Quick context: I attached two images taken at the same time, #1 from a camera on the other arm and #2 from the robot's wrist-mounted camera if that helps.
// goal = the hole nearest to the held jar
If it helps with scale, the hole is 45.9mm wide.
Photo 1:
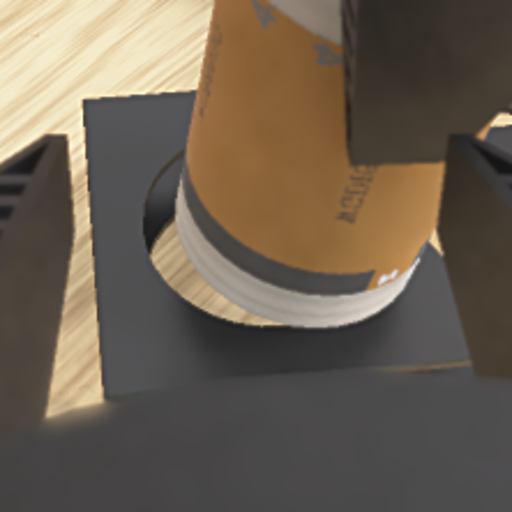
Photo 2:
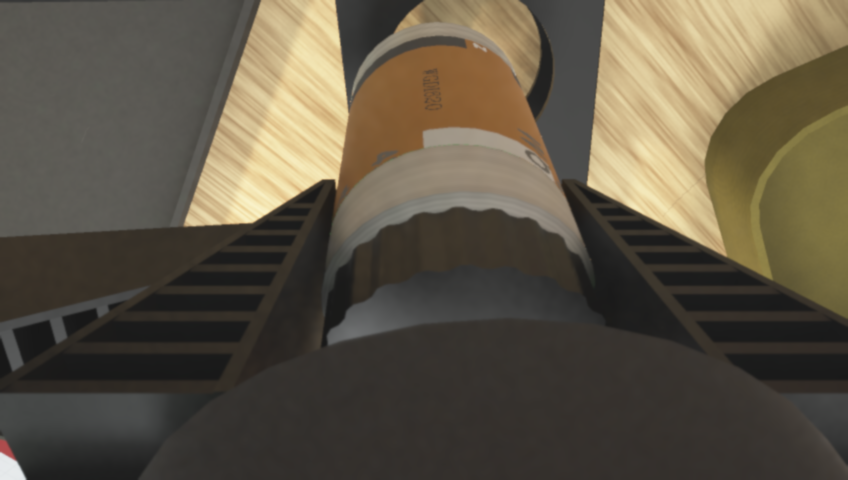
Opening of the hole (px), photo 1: [264, 219]
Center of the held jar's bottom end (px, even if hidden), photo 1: [294, 229]
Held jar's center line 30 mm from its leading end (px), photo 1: [336, 111]
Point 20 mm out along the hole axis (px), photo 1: [272, 151]
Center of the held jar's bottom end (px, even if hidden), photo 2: [435, 103]
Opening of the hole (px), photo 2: [468, 78]
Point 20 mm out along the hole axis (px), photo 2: [474, 101]
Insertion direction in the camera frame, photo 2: [0.00, -0.50, 0.87]
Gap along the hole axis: 9.3 mm
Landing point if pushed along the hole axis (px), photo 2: [434, 92]
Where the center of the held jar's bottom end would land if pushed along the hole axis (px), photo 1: [290, 258]
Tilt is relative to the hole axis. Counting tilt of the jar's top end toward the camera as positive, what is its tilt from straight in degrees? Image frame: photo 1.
-3°
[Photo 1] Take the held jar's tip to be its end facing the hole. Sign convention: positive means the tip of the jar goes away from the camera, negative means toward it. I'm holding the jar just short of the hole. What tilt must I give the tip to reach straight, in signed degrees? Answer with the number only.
3
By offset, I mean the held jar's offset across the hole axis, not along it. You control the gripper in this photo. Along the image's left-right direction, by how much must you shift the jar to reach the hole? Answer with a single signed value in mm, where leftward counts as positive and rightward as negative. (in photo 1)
+5.8 mm
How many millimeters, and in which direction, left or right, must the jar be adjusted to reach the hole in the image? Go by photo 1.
5.8 mm, left
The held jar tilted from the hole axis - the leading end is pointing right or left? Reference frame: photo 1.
Left
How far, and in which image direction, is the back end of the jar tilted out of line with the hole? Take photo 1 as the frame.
6° to the right
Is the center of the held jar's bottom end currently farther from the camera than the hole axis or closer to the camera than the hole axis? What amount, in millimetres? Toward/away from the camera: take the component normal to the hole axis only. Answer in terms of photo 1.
Closer, 7.9 mm
